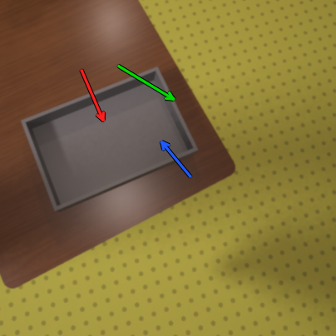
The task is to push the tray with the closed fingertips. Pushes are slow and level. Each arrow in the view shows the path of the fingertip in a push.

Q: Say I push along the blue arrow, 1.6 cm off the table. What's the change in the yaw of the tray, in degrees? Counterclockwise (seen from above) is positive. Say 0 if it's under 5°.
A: 15
